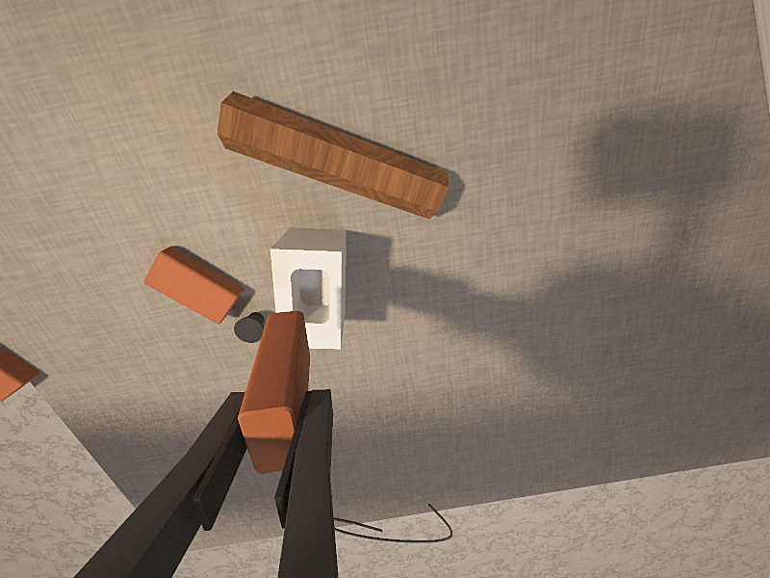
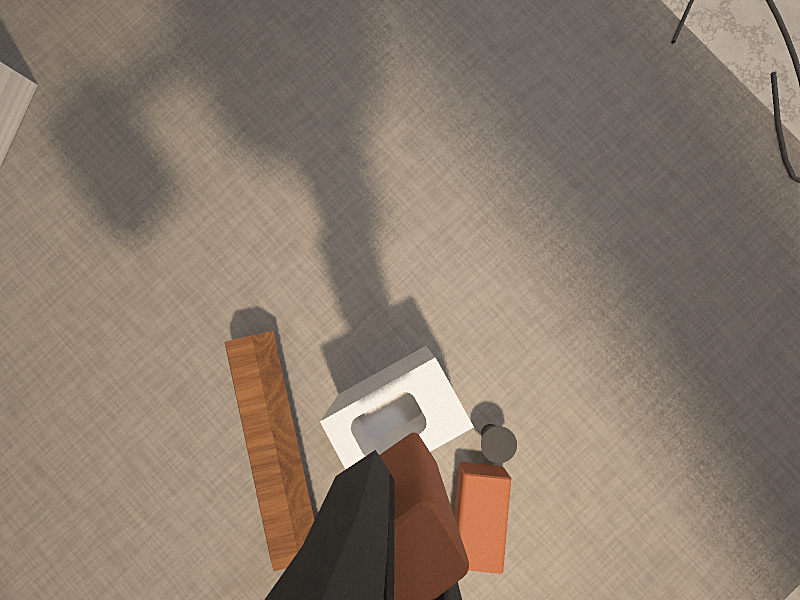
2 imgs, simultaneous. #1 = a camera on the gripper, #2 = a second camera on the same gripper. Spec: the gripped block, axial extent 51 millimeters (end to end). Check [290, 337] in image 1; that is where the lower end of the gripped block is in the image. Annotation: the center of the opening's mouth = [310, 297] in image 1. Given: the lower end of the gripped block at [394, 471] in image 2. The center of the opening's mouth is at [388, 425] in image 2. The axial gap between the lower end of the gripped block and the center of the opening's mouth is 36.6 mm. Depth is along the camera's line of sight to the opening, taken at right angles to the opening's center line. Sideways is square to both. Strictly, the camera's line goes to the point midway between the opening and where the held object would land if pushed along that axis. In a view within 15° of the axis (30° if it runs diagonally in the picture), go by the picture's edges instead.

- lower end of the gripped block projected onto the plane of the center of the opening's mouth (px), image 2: [395, 430]
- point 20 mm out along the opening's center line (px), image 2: [387, 443]
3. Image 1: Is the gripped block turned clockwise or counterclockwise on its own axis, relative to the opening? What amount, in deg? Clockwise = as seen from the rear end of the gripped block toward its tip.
counterclockwise, 4.7°
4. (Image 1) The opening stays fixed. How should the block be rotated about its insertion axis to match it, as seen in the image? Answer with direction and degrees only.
clockwise 4.7 degrees
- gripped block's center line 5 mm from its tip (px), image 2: [394, 477]
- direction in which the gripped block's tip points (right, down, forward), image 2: [0.01, 0.16, 0.99]
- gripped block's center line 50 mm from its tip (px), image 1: [273, 439]
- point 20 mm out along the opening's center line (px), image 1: [304, 315]
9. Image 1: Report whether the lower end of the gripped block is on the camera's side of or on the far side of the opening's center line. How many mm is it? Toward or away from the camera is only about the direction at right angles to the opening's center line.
far side, 3 mm
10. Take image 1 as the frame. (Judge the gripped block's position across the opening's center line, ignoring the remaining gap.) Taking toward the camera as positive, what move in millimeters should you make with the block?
3 mm
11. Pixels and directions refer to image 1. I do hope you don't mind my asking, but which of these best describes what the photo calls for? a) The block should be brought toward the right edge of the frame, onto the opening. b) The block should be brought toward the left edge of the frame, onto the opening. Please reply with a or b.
a
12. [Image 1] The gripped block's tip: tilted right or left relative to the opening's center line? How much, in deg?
left, 7.2°
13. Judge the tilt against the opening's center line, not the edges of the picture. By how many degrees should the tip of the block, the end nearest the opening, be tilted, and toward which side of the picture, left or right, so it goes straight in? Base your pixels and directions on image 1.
7.2° to the right
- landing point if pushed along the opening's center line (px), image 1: [304, 299]
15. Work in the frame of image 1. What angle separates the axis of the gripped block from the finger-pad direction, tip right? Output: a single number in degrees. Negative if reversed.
-8.3
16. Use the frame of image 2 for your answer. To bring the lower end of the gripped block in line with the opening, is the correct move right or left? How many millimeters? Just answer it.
left, 3 mm
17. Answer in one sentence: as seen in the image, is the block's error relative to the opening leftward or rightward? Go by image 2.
Its error is rightward.
